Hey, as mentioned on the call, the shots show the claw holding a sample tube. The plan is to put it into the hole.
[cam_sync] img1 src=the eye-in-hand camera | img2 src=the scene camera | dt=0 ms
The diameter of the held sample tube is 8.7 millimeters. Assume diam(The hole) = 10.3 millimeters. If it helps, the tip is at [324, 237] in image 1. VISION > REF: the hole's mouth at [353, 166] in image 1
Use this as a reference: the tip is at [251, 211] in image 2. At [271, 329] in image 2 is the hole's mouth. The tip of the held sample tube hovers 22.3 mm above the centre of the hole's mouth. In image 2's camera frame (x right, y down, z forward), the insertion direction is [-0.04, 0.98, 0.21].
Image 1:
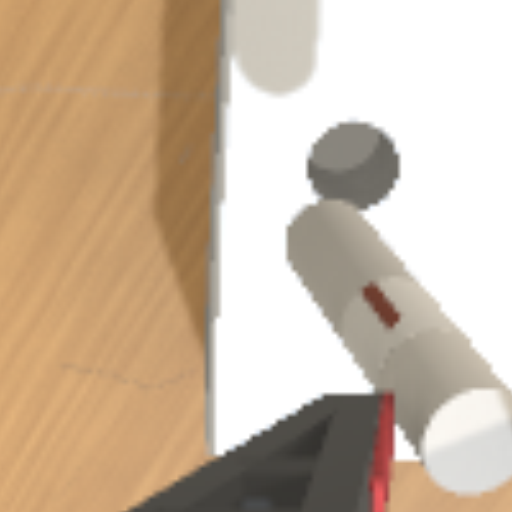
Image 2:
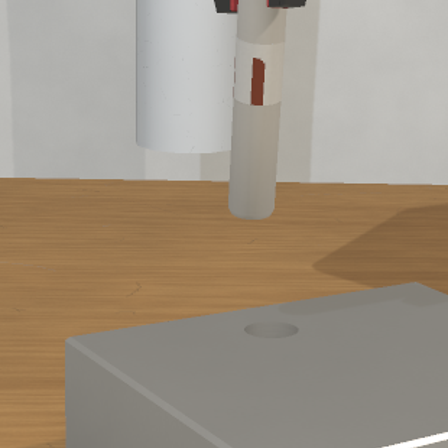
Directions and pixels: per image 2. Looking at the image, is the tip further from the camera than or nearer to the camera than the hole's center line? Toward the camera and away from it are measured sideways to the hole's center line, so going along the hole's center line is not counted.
further

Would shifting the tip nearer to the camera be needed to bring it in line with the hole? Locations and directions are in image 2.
yes

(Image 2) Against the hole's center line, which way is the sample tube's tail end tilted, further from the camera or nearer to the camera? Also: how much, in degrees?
10.8° nearer

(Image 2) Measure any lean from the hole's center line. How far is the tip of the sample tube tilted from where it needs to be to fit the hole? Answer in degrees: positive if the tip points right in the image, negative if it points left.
-2.0°

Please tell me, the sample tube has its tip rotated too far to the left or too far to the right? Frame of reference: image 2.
Too far to the left.
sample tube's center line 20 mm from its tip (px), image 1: [381, 313]
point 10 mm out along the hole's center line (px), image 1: [362, 188]
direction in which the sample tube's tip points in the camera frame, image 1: [-0.32, -0.44, 0.84]
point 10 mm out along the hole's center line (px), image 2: [272, 278]
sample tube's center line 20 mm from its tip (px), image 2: [256, 111]
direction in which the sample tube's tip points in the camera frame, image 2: [-0.09, 0.92, 0.38]
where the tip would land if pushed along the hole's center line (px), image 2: [248, 324]
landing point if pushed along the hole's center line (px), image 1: [309, 184]

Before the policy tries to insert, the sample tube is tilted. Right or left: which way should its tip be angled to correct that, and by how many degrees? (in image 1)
Right, 9.9 degrees
